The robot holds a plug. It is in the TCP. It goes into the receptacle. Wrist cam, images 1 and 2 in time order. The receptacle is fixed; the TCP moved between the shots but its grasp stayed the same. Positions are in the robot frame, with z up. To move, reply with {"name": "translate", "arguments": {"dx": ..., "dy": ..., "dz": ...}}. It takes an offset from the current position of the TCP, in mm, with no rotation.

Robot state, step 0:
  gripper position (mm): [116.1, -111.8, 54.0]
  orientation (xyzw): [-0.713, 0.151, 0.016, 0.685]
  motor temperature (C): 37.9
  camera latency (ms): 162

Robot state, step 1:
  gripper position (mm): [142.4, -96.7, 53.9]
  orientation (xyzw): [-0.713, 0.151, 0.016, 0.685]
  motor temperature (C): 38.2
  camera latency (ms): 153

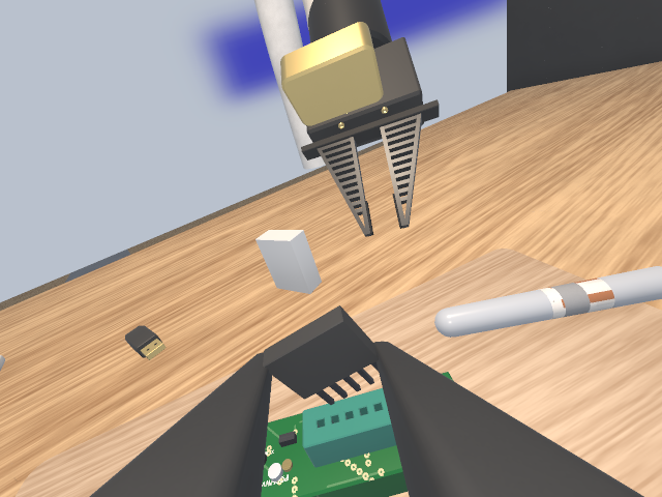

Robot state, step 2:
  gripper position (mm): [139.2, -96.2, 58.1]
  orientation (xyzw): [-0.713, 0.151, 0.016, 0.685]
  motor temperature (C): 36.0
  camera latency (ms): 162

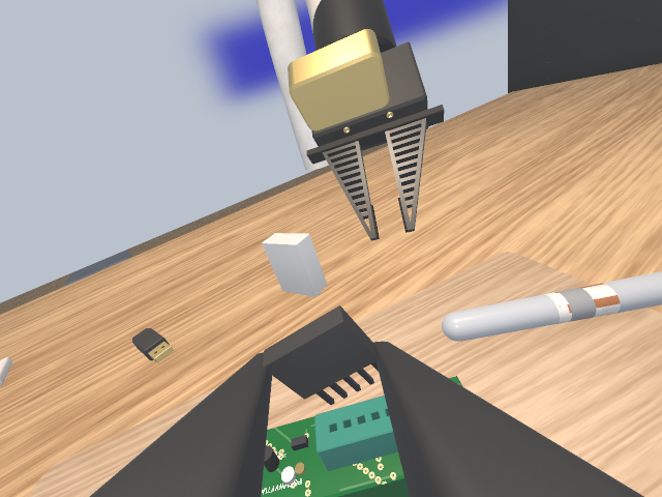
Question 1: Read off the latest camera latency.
162 ms
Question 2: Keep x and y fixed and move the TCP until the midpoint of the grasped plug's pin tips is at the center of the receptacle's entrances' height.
{"name": "translate", "arguments": {"dx": 0.0, "dy": 0.0, "dz": -15.1}}
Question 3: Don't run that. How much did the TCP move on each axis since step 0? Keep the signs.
[23.1, 15.6, 4.1]
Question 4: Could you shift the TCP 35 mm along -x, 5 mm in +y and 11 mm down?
{"name": "translate", "arguments": {"dx": -35.0, "dy": 5.0, "dz": -11.0}}
